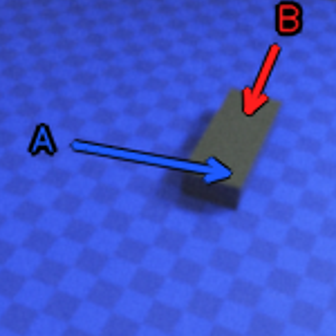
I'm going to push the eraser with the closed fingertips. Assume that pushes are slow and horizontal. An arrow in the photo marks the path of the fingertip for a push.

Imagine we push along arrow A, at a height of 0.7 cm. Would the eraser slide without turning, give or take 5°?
No.
